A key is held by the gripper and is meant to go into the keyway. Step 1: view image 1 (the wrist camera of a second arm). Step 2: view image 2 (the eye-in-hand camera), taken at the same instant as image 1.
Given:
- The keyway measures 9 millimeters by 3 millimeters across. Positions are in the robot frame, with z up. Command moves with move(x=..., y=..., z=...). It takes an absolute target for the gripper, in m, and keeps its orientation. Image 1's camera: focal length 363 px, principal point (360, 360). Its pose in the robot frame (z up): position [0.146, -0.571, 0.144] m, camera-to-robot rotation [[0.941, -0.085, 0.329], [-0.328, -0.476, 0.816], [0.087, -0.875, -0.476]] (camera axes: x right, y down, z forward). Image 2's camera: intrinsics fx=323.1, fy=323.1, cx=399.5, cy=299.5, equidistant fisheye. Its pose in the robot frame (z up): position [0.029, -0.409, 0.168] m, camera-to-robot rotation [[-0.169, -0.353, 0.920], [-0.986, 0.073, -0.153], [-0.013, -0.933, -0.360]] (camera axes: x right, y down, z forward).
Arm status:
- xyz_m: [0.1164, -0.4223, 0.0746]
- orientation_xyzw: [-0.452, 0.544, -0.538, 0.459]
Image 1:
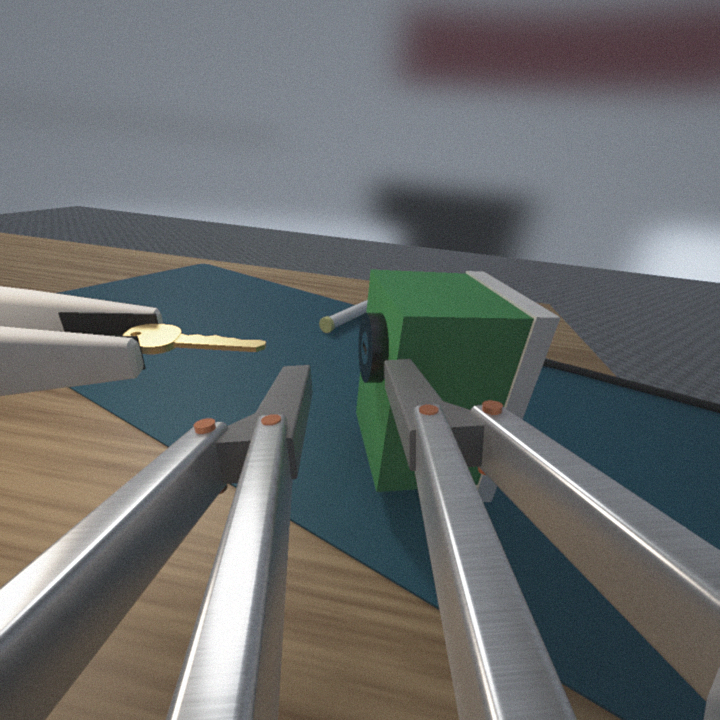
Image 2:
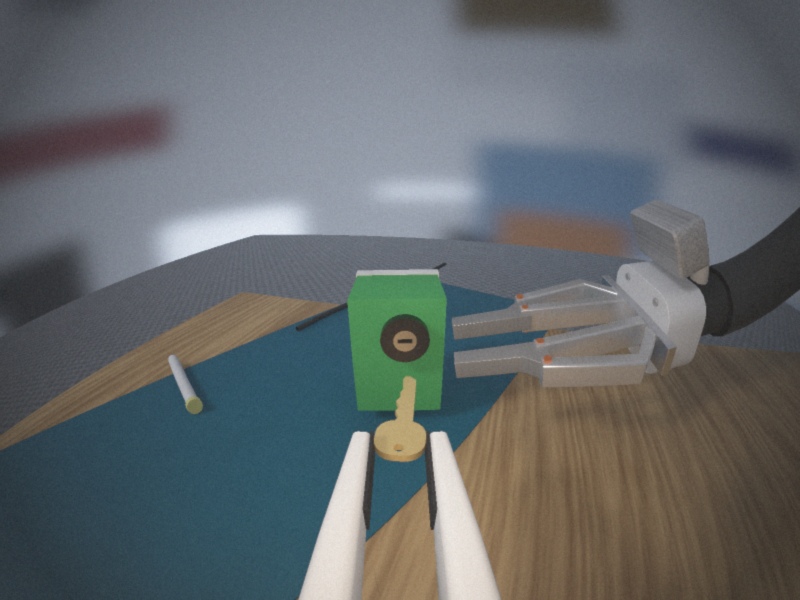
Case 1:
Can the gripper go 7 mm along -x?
move(x=0.1094, y=-0.4223, z=0.0746)
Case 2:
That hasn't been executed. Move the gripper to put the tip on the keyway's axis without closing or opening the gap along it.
move(x=0.1166, y=-0.4213, z=0.0731)
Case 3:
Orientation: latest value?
[-0.452, 0.544, -0.538, 0.459]
